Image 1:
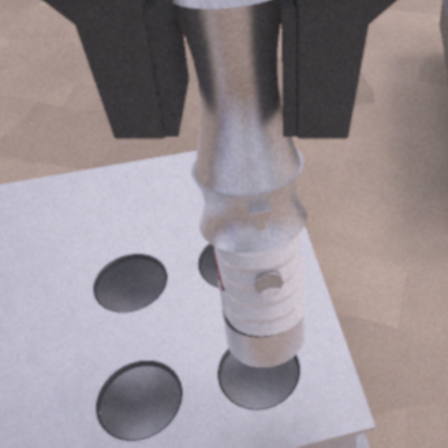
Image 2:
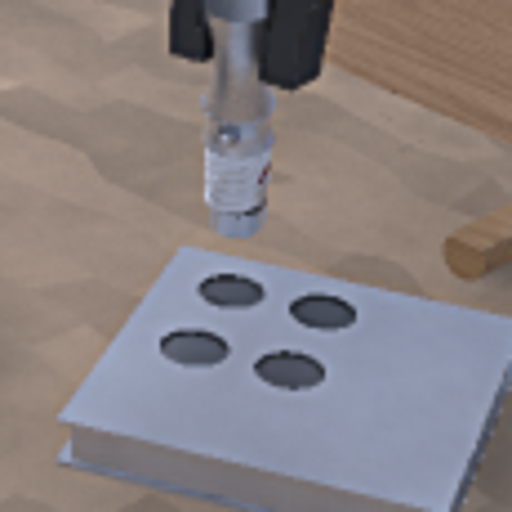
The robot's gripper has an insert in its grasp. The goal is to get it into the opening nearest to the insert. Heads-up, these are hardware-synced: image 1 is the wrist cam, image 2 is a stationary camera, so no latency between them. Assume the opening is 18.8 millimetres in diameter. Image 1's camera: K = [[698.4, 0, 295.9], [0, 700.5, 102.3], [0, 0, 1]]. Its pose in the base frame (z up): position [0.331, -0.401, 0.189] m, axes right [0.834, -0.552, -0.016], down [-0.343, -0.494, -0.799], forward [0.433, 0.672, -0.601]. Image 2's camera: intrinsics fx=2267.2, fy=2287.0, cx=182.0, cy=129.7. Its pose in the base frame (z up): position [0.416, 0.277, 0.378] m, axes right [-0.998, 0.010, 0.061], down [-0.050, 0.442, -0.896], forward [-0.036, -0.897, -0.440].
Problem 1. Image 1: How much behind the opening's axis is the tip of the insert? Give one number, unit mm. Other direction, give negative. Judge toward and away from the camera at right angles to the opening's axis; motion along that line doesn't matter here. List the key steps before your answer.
Image 1: leading end at (266, 338), opening at (258, 370)
Image 2: leading end at (237, 220), opening at (231, 291)
Let g be the gap along the axis, d the offset away from image 1's camera, and s the offset to the right in image 1
s ≈ 2.3 mm
In image 1 it looks 6.3 mm out along the axis: 0.53 g + 0.84 d - 0.01 s = 6.3
In image 2 it looks 21.0 mm out along the axis: 0.87 g - 0.46 d + 0.2 s = 21.0
Solving: g = 20.7 mm, d = -5.5 mm
Answer: -5.5
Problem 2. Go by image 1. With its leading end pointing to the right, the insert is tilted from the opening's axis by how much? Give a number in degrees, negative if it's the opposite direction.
+2
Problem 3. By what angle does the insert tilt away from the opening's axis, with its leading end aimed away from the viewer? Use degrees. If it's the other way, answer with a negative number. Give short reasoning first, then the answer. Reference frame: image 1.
Leading end at (266, 338)
50 mm back along its center line: (244, 136)
If it were straight, that would be at (254, 167)
The difference has a component of 36.3 px away from the viewer
At about 3.61 px/mm, that's 36.3 / 3.61 = 10.1 mm
Its tail end leans asin(10.1 / 50) = 12° that way, so its leading end points toward the viewer
Answer: -12
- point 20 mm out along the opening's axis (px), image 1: (254, 319)
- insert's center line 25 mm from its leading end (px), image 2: (238, 154)
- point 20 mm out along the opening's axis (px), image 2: (236, 232)
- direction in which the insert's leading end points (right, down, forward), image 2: [0.01, 0.80, 0.60]
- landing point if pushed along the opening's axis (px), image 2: (232, 281)
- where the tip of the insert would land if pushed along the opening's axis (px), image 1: (270, 390)
